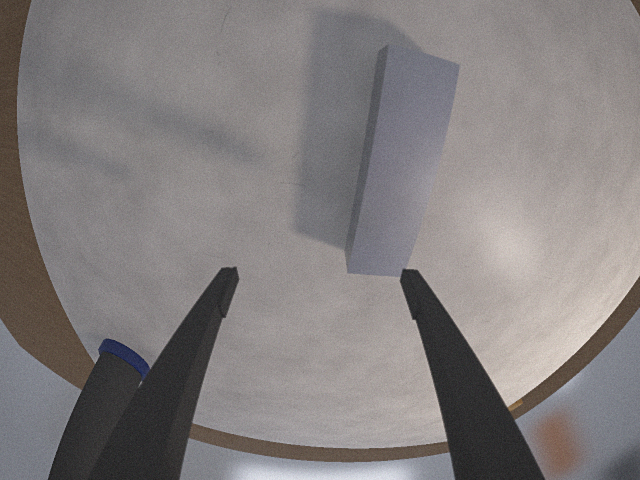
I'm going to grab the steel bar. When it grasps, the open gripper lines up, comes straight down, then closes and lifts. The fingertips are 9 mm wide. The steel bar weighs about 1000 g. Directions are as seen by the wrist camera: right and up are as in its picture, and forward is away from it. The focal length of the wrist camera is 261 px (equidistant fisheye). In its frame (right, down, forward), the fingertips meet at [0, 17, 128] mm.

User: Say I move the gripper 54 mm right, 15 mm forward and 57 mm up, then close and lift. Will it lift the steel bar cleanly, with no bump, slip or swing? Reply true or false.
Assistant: true

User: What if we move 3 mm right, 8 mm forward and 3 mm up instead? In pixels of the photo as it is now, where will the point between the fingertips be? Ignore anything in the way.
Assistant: [325, 267]

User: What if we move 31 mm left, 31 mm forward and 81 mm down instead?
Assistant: [274, 383]

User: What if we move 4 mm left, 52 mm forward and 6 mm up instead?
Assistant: [313, 255]

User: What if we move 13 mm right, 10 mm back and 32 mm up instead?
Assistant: [348, 206]

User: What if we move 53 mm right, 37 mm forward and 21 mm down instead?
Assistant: [399, 298]

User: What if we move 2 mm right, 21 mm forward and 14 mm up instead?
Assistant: [323, 244]

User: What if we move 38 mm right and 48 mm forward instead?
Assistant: [375, 265]
